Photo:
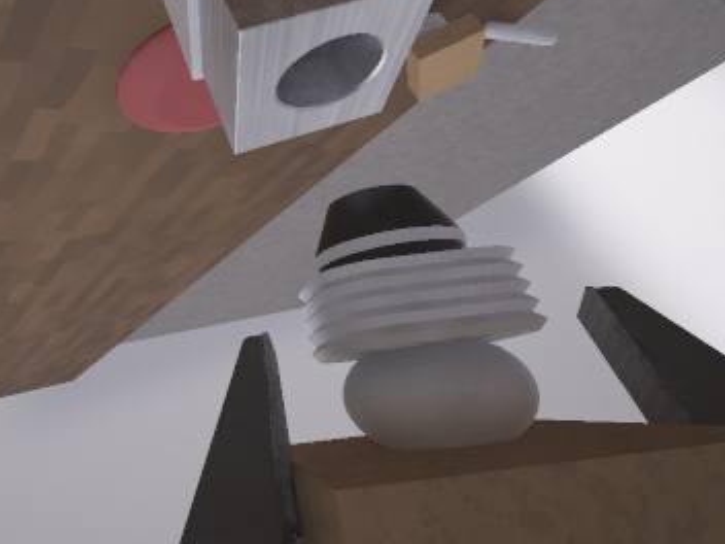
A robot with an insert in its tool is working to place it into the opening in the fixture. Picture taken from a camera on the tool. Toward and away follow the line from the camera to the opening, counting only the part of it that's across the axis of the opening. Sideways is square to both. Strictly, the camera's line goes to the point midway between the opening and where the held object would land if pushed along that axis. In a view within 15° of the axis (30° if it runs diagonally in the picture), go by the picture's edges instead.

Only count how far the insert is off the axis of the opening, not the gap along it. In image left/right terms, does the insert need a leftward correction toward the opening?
No
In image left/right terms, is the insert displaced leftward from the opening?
Yes
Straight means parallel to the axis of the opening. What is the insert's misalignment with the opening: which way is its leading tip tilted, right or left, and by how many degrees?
Right, 11 degrees
